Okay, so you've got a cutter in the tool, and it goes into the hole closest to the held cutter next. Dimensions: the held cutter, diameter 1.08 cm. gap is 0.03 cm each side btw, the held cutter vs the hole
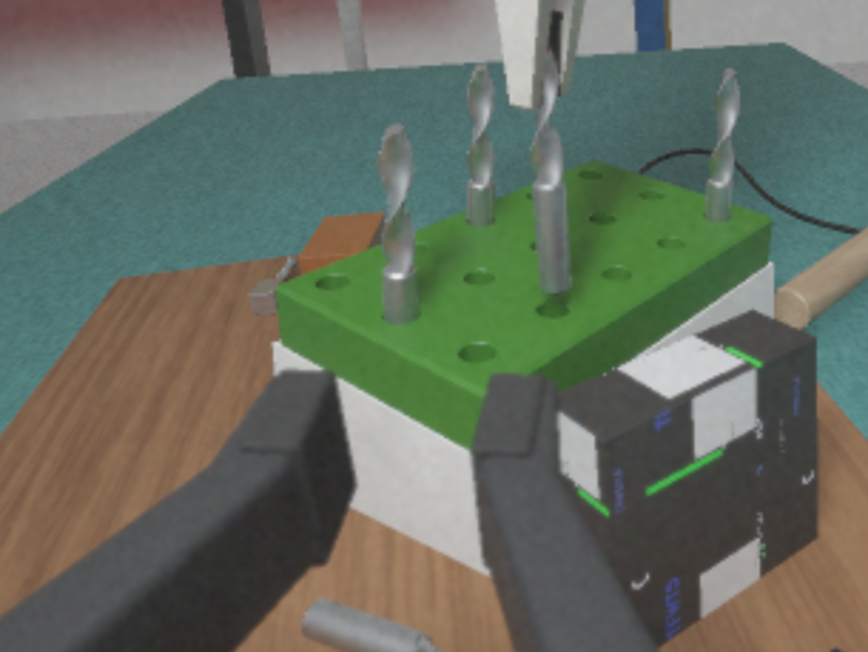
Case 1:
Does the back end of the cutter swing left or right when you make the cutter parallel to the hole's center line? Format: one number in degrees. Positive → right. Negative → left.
5
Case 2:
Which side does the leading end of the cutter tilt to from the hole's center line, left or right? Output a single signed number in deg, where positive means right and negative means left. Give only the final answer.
5
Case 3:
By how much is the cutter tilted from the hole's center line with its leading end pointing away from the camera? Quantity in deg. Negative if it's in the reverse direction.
-3
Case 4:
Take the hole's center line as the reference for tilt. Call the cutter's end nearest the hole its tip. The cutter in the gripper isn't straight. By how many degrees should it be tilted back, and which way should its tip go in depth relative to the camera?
3°, tip away from the camera
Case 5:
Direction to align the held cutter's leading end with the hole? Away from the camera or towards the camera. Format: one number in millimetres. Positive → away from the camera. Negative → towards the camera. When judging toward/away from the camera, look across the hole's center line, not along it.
0
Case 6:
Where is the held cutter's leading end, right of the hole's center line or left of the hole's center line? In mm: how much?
1 mm right
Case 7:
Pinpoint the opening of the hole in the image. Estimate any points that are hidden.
(553,309)
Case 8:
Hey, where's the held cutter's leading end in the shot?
(555,288)
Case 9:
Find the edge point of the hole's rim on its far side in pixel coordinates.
(553,301)
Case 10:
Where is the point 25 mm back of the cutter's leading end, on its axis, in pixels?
(551,220)
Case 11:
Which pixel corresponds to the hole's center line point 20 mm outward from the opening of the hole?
(554,256)
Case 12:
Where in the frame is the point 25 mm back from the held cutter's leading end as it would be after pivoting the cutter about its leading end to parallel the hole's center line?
(557,221)
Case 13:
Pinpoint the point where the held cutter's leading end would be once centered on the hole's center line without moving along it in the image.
(553,288)
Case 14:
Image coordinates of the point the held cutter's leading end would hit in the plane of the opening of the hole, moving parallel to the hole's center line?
(555,309)
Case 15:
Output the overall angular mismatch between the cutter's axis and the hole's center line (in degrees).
6
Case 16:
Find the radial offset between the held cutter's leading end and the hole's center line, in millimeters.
1
